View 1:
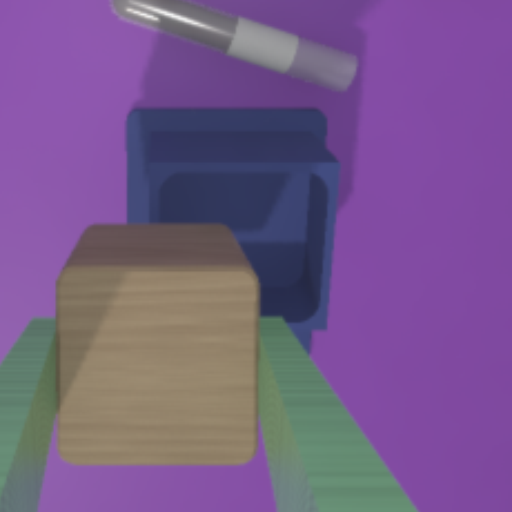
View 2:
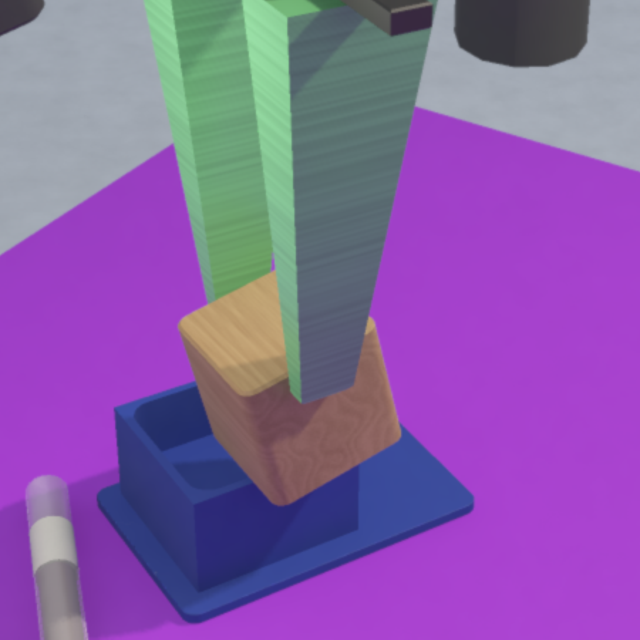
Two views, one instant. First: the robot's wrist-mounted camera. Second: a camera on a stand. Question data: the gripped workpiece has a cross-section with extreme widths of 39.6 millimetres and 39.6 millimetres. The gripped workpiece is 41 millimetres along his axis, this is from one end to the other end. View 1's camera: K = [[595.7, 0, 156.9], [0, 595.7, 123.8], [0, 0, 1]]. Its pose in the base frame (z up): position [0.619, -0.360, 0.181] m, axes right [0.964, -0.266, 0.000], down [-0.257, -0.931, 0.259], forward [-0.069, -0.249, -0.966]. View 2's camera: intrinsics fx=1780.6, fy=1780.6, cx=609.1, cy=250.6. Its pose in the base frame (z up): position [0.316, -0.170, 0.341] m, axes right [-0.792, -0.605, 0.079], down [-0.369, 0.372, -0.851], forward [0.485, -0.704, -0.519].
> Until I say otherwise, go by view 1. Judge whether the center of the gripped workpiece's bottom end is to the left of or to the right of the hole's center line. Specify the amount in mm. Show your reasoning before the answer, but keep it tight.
Leading end at (157, 297), hole at (241, 250)
Gap along the axis ≈ 7.3 mm
Pushed straight in, it lands at (157, 283)
Its miss has a component of 87.8 px left
Scale that way ≈ 3.67 px/mm
Offset = 87.8 / 3.67 = 23.9 mm
Answer: 23.9 mm left
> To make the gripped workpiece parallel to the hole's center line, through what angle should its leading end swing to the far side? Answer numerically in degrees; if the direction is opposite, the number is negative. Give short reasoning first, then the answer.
If it were straight, the gripped workpiece would be seen about 31° from end-on
It's seen about 18° from end-on
Its tail end leans 31 - 18 = 13° to the near side, so its leading end points to the far side
Answer: -13
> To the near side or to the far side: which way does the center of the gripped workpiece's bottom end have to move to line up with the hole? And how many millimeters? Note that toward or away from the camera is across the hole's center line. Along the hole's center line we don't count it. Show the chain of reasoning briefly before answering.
View 1: leading end at (157, 297), hole at (241, 250)
View 2: leading end at (307, 435), hole at (235, 425)
Let g be the gap along the axis, d the offset away from view 1's camera, and s the offset to the right in view 1
s ≈ -23.9 mm
In view 1 it looks 6.1 mm out along the axis: 0.47 g + 0.87 d + 0.14 s = 6.1
In view 2 it looks -3.8 mm out along the axis: 0.8 g + 0.34 d + 0.5 s = -3.8
Solving: g = 7.2 mm, d = 6.9 mm
Answer: 6.9 mm to the near side
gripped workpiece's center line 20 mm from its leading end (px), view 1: (157, 326)
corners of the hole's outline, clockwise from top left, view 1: (158, 172), (330, 172), (318, 323), (158, 323)
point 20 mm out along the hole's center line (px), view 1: (252, 289)
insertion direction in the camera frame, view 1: [0.00, -0.26, 0.97]
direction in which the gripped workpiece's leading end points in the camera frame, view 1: [0.00, -0.04, 1.00]
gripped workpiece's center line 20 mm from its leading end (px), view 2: (292, 382)
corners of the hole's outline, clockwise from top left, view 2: (126, 409), (269, 361), (346, 441), (198, 496)
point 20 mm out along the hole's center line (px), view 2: (233, 366)
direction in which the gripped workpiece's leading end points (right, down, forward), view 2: [0.10, 0.77, 0.63]
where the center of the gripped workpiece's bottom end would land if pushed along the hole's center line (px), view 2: (307, 457)
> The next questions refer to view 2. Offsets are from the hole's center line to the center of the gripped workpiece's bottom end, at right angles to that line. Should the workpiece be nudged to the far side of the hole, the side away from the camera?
Yes
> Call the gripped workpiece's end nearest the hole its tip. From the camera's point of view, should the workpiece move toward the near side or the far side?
Toward the far side.
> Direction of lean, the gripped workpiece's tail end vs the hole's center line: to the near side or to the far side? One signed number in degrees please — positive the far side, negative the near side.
-6
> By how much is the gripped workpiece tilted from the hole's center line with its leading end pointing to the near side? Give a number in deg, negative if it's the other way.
-6
